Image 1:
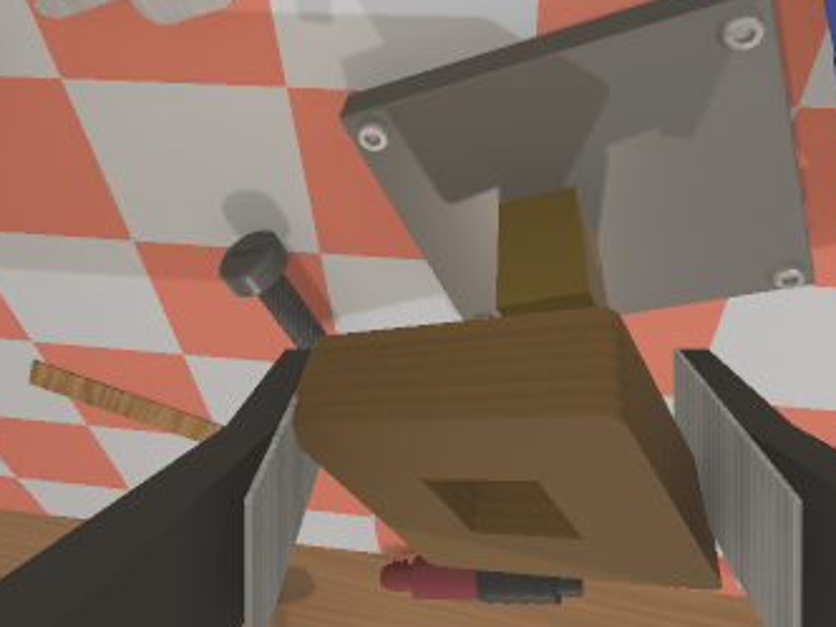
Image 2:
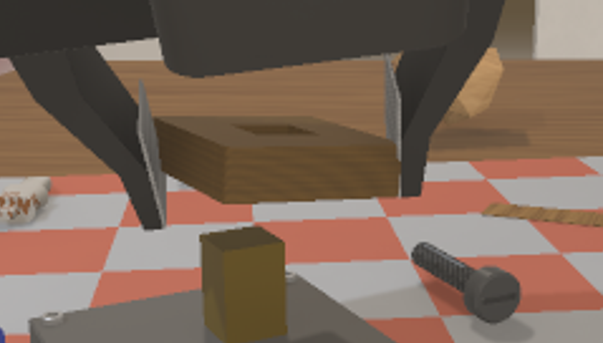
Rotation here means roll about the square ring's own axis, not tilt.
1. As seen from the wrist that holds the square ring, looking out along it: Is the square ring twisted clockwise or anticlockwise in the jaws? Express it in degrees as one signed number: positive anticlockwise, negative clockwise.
+26.7
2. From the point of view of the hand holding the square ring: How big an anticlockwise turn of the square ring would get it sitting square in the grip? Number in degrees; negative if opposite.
-26.7
